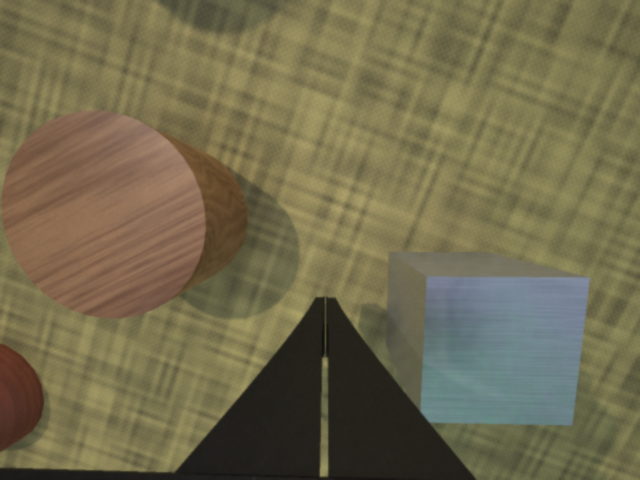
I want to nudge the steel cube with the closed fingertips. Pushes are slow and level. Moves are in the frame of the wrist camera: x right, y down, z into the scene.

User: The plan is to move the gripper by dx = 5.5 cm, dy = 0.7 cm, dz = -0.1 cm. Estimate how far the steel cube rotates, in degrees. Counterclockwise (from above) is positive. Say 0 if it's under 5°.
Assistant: 0

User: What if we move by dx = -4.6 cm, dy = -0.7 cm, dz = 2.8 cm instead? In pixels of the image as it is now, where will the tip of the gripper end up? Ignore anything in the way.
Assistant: (226, 279)

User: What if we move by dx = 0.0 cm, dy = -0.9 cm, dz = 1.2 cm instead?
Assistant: (324, 281)

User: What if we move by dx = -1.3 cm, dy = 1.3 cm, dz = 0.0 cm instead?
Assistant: (289, 347)

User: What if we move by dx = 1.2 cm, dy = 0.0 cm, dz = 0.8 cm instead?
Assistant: (355, 306)
